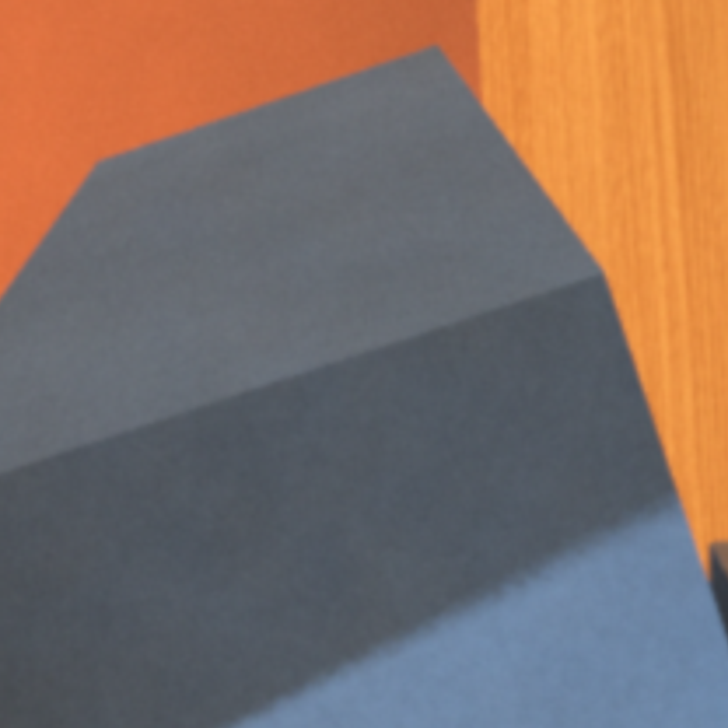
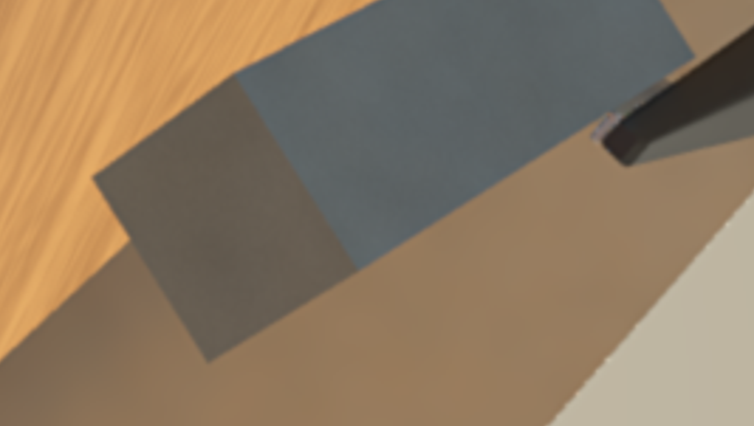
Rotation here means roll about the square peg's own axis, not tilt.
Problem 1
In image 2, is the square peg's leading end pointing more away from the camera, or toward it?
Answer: toward

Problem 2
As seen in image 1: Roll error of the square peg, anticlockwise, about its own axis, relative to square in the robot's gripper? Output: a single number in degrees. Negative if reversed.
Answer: 17

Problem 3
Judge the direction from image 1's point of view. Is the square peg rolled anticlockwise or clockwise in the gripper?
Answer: anticlockwise

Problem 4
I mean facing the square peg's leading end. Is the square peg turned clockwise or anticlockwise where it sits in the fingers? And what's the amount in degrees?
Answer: clockwise, 17°
